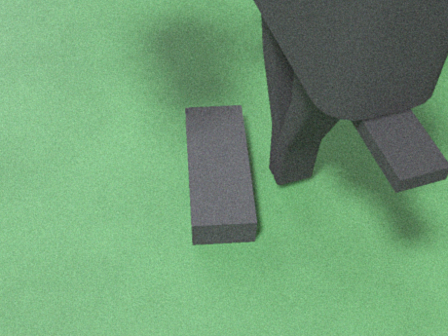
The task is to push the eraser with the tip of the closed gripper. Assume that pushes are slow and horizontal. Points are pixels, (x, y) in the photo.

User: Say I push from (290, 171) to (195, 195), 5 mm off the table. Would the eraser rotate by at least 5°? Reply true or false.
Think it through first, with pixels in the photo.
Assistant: In the photo, it goes mostly left.
The center of mass is at (218, 171).
The push's line passes below the center of mass.
Pushing left, below the center of mass, turns it clockwise.
Answer: true
